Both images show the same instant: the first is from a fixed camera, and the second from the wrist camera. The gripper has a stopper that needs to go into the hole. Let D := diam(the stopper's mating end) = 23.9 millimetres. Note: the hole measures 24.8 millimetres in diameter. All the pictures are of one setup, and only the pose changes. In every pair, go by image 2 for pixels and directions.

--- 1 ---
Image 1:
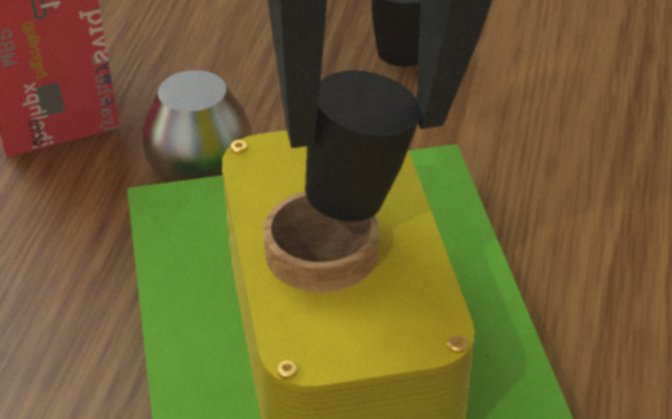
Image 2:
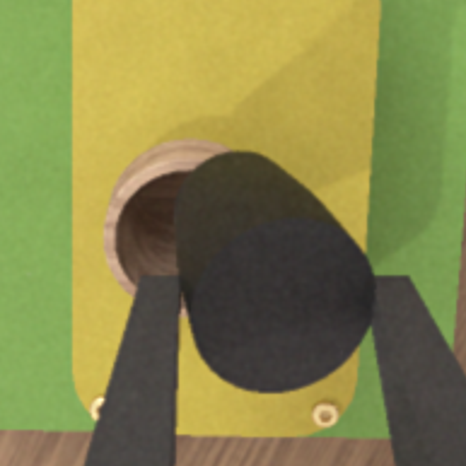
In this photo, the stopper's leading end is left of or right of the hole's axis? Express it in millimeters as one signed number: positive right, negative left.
7.3

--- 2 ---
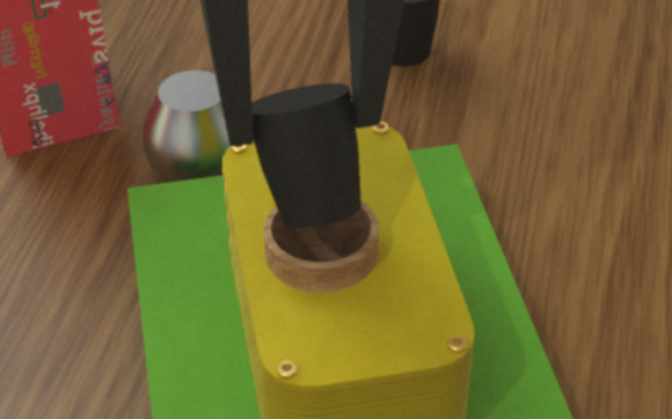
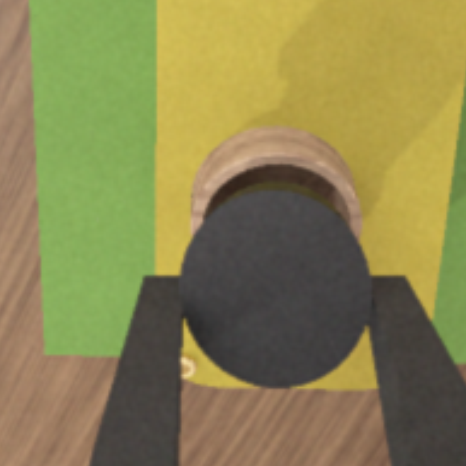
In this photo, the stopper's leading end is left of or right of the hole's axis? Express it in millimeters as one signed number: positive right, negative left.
0.2

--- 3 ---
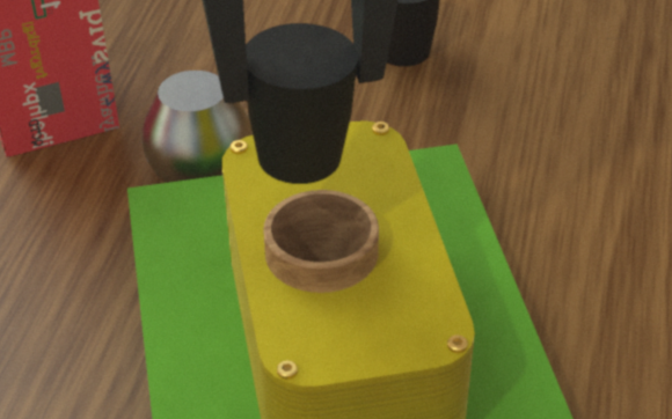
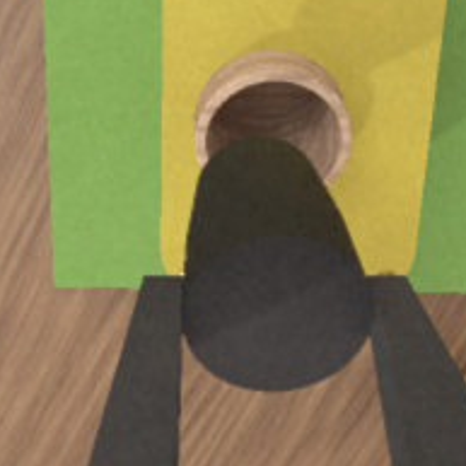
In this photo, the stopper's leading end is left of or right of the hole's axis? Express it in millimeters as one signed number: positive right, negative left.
-3.7
